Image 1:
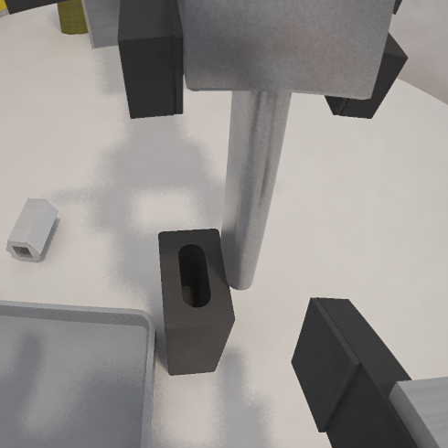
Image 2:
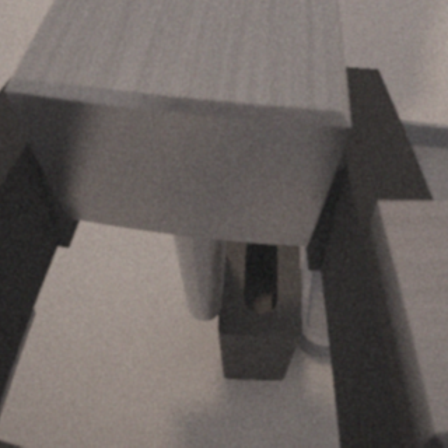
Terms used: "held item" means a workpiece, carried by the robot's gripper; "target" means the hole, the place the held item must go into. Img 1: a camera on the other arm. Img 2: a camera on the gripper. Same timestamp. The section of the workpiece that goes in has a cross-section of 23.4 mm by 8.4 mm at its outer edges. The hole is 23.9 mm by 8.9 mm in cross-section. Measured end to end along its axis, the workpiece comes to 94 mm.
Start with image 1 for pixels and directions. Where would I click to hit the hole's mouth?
(194, 274)

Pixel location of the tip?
(236, 260)

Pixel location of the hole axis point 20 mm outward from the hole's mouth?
(197, 235)

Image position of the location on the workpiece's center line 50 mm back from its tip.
(255, 123)

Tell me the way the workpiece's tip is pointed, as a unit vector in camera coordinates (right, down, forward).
[0.02, 0.59, 0.81]

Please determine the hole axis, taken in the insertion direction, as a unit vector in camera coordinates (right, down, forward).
[-0.02, 0.52, 0.85]

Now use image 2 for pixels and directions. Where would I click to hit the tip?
(207, 280)

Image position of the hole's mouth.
(261, 273)

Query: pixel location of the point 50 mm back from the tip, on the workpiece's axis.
(201, 189)

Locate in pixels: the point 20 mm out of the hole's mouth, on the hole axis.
(264, 238)

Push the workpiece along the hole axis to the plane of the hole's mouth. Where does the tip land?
(207, 281)

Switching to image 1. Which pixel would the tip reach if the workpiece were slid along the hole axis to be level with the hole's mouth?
(235, 262)

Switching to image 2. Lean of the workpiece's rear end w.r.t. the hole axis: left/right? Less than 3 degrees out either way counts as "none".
none

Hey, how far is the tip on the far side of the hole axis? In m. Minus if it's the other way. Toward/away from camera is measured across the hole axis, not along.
-0.0025

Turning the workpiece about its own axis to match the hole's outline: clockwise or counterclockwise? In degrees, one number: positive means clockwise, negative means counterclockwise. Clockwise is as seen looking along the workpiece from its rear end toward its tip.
-2

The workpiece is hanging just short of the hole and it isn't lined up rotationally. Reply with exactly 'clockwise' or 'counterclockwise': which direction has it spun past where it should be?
clockwise

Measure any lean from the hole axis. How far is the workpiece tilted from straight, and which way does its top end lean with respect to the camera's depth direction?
5 degrees, top end toward the camera

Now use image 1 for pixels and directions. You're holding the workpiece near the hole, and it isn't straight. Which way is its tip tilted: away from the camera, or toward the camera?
toward

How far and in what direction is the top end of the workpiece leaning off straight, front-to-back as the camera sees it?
4° away from the camera

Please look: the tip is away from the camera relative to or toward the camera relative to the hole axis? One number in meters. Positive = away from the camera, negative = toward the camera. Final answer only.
0.0073

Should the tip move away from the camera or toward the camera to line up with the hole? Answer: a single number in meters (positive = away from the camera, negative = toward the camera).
-0.0073
